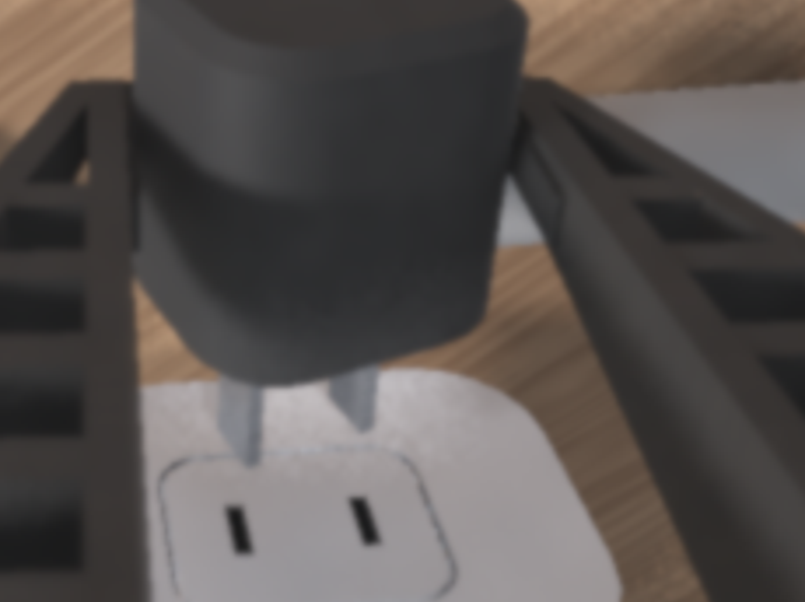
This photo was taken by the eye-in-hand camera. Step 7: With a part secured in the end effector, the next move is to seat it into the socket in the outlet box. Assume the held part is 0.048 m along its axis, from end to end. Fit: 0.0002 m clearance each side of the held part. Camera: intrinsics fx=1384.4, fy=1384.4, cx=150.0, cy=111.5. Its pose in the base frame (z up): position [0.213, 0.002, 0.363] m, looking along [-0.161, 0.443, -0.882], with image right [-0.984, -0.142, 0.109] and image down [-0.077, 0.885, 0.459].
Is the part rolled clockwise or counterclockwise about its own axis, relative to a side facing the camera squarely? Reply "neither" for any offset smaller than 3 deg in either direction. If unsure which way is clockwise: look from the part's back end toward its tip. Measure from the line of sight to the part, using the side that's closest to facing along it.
counterclockwise
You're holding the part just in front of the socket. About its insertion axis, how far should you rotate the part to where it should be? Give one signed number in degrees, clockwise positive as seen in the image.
+17.7°
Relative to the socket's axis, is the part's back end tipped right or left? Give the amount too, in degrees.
0.0 deg
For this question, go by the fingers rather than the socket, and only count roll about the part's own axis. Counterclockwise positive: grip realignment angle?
-21.8°
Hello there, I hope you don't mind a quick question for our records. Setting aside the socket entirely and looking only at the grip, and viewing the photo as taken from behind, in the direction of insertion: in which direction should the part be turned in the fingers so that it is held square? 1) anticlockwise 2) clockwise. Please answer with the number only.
2
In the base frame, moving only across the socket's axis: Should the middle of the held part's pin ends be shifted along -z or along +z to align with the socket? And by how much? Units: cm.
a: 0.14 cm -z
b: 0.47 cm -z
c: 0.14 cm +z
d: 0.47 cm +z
d
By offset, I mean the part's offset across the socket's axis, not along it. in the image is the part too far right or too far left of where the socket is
too far left
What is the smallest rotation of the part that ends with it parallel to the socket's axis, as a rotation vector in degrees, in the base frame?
[0, 0, 0]
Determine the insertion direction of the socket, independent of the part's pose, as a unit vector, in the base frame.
[-0.13, 0.99, 0.00]
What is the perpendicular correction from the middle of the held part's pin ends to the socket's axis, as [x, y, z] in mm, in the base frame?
[-0.2, 0.0, 4.7]
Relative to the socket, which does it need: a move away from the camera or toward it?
toward
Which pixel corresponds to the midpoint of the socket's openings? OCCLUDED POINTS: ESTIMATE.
(302, 524)
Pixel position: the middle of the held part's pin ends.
(294, 432)
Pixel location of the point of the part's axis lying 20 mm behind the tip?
(307, 264)
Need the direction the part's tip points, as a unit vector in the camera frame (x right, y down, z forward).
[-0.01, 0.89, 0.46]
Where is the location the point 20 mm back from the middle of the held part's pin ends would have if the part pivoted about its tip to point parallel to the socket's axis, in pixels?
(307, 264)
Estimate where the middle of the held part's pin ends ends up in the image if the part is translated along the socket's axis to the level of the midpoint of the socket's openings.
(290, 492)
